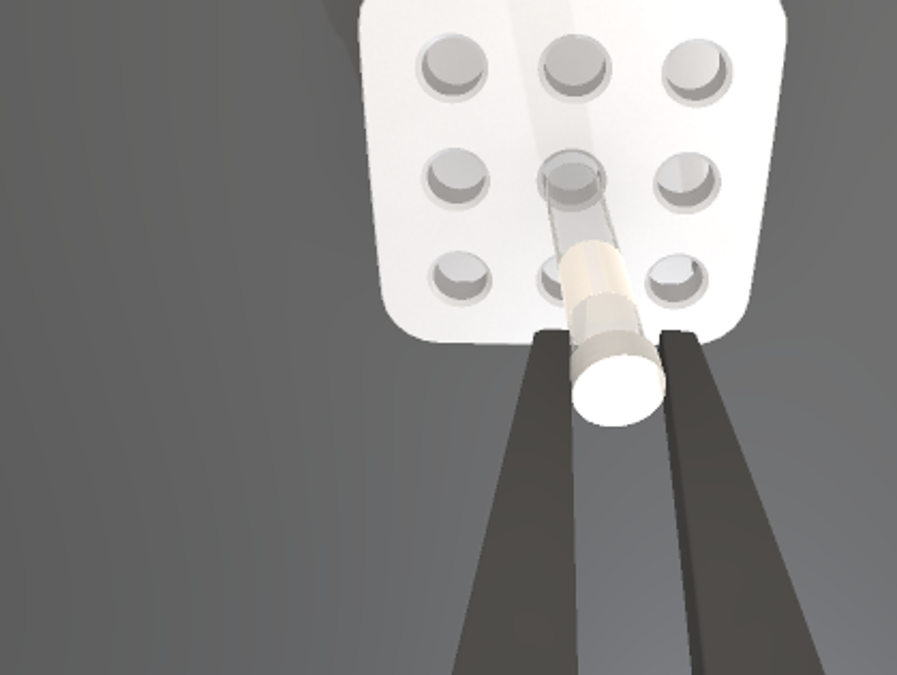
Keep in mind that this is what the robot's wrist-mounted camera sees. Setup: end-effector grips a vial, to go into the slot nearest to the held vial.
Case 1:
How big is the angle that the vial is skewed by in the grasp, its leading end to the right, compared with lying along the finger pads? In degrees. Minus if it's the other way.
-5
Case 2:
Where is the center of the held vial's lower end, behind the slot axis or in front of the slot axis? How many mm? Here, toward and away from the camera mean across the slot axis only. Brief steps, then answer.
Leading end at (571, 185), slot at (571, 181)
Gap along the axis ≈ 1.9 mm
Pushed straight in, it lands at (571, 180)
Its miss has a component of 0.3 px toward the viewer
Scale that way ≈ 4.85 px/mm
Offset = 0.3 / 4.85 = 0.1 mm
Answer: 0.1 mm in front
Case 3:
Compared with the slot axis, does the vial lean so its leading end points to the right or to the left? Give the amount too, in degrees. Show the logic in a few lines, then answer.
Leading end at (571, 185)
50 mm back along its center line: (611, 357)
If it were straight, that would be at (580, 343)
The difference has a component of 31.0 px to the right
At about 7.42 px/mm, that's 31.0 / 7.42 = 4.2 mm
Its rear end leans asin(4.2 / 50) = 5° that way, so its leading end points to the left
Answer: 5° left
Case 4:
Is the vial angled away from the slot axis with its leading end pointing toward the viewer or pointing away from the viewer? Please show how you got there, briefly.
If it were straight, the vial would be seen about 25° from end-on
It's seen about 28° from end-on
Its rear end leans 28 - 25 = 3° away from the viewer, so its leading end points toward the viewer
Answer: Toward
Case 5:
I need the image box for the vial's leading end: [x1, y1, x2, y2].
[547, 162, 596, 206]
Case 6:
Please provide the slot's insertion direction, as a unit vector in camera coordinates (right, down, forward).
[-0.02, -0.55, 0.84]
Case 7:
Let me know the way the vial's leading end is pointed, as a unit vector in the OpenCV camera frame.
[-0.11, -0.59, 0.80]
